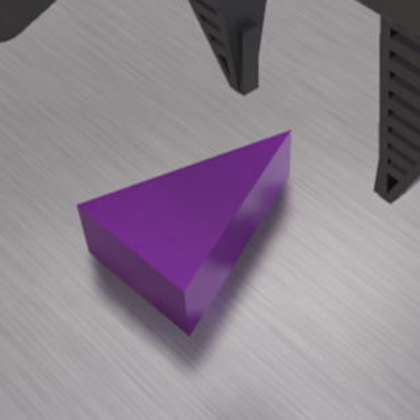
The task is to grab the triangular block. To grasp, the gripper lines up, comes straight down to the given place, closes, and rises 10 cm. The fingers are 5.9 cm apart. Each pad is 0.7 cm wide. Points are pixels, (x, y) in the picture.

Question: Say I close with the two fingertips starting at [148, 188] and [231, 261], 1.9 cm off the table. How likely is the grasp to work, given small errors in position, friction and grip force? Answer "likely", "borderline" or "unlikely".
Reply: likely
